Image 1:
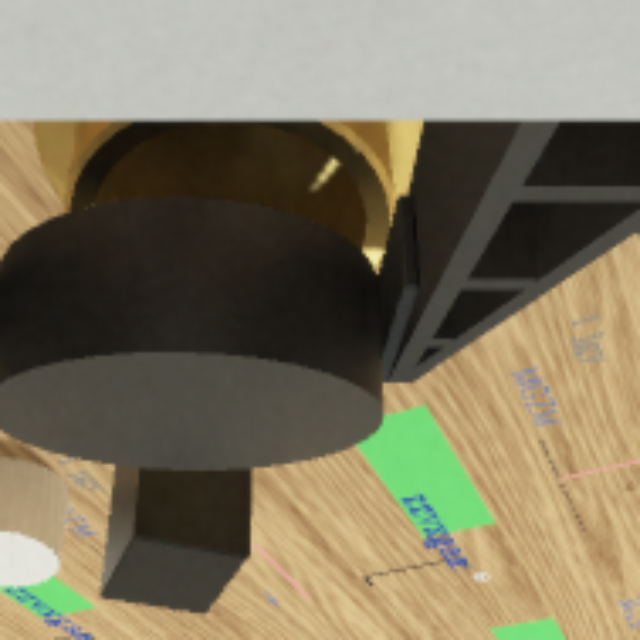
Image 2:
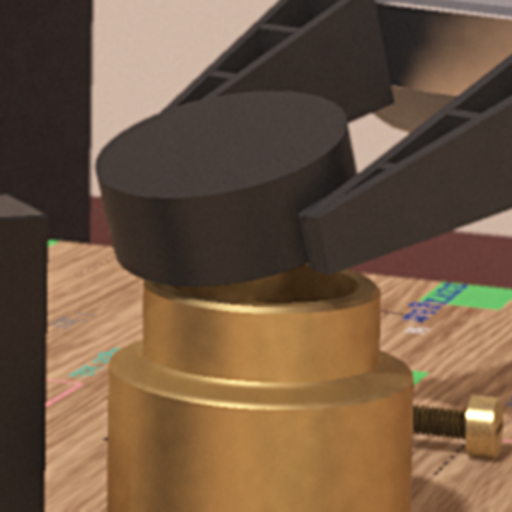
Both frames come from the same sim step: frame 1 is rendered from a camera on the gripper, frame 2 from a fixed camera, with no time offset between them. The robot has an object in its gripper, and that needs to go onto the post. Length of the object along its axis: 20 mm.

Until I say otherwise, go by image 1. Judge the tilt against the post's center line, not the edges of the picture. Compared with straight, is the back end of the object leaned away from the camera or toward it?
Away from the camera
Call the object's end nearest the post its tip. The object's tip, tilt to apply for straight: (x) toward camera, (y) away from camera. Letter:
y
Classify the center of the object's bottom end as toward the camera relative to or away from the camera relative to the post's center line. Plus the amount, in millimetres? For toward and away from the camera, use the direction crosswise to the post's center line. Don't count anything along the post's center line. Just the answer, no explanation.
Away, 1.9 mm
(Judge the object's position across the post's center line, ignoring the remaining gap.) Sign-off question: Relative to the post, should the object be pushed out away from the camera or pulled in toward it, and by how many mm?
In toward the camera, 1.9 mm
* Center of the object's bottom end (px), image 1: (190, 288)
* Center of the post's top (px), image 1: (230, 230)
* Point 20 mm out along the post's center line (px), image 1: (226, 330)
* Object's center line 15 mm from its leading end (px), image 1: (187, 385)
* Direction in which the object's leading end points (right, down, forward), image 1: [0.00, -0.92, 0.38]
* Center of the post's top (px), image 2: (261, 281)
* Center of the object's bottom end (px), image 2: (238, 228)
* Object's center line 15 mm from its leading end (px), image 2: (224, 165)
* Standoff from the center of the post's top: 10.7 mm
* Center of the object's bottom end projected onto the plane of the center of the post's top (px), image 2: (237, 277)
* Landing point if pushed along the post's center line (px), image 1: (194, 237)
